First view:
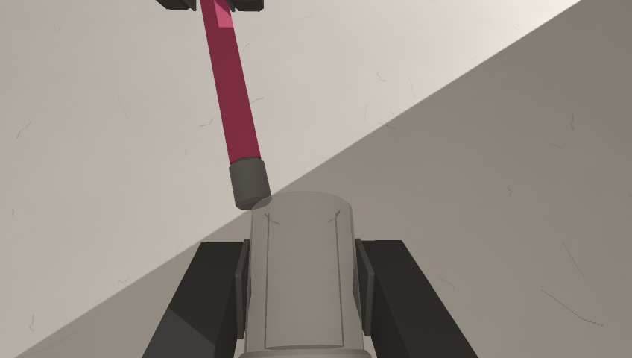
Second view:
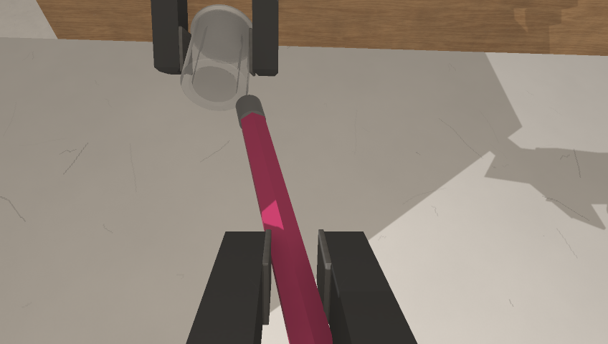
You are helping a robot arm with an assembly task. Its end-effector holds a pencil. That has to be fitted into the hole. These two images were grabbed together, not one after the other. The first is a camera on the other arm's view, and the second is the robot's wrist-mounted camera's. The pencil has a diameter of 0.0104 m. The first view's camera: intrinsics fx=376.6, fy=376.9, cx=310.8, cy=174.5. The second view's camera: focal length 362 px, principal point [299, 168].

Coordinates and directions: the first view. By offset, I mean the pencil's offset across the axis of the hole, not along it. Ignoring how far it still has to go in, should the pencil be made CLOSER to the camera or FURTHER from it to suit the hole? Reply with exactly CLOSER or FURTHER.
CLOSER
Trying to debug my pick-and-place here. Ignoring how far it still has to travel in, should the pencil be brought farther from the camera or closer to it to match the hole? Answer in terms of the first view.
Closer
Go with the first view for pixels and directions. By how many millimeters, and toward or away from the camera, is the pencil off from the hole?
5.7 mm away from the camera.
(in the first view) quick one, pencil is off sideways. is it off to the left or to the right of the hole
to the left
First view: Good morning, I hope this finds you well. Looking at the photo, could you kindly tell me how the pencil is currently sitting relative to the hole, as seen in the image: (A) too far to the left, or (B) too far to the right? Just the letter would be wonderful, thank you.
A
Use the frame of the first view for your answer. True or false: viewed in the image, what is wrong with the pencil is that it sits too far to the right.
False
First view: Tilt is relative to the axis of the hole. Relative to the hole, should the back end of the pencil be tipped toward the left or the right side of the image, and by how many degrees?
Toward the right side, 12.8 degrees
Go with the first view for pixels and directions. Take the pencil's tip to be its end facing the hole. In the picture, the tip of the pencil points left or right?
right
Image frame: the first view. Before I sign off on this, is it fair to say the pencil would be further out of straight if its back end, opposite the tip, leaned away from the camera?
No
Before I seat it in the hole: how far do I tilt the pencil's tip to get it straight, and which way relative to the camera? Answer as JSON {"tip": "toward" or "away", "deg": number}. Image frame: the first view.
{"tip": "toward", "deg": 9.2}
